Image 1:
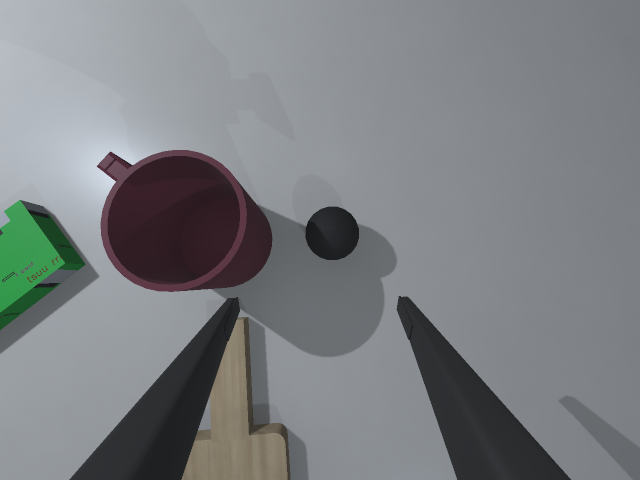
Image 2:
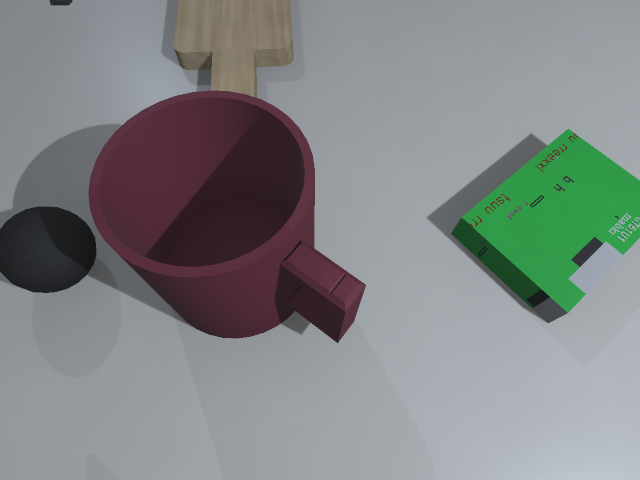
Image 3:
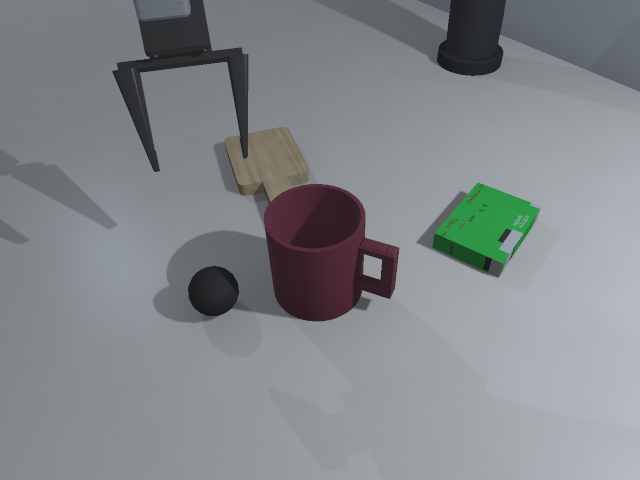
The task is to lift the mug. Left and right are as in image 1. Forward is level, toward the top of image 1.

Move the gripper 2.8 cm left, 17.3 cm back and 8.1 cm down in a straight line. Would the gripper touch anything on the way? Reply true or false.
false
